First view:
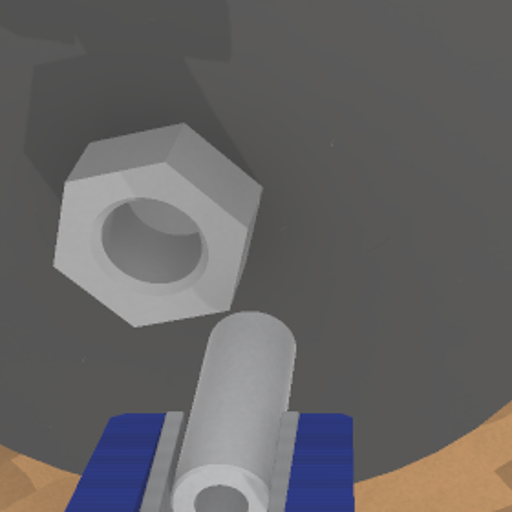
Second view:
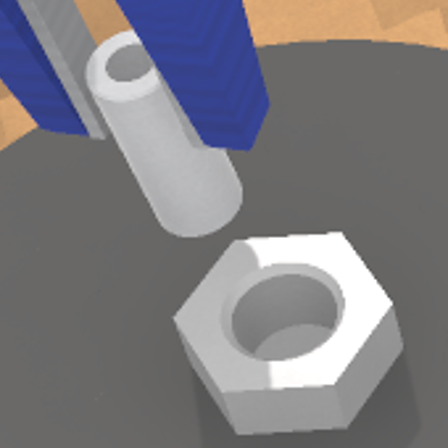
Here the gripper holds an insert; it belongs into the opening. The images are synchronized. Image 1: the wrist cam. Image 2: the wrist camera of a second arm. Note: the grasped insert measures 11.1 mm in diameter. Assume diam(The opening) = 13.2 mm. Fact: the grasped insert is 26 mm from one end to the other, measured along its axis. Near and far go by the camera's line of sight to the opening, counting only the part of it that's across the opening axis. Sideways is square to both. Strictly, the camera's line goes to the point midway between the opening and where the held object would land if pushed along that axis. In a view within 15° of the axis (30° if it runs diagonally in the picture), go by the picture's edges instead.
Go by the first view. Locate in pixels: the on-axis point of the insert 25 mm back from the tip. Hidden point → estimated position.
[222, 499]
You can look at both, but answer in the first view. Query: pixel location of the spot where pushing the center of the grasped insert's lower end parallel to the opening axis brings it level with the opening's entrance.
[260, 321]
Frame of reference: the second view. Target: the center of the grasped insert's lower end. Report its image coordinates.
[199, 201]
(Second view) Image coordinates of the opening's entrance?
[282, 310]
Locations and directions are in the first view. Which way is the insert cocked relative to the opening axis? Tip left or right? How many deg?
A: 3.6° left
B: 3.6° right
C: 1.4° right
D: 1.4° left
A
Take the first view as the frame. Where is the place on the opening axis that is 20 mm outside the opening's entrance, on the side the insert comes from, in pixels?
[98, 356]
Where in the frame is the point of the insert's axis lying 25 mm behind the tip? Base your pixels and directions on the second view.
[132, 67]
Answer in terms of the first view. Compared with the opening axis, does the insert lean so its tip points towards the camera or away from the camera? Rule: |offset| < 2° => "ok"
Away
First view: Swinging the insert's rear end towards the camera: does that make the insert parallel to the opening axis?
No
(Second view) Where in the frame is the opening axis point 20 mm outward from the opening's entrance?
[249, 207]
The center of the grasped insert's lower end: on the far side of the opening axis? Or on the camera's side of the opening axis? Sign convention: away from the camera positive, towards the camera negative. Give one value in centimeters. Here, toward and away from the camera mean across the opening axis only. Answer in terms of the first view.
0.53
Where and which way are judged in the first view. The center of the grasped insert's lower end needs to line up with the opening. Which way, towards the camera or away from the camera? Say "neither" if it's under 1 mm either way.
Towards
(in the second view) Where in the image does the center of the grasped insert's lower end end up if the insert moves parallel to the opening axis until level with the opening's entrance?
[208, 226]
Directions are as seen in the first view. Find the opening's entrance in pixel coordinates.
[149, 247]
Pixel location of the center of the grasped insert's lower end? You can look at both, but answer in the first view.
[252, 346]
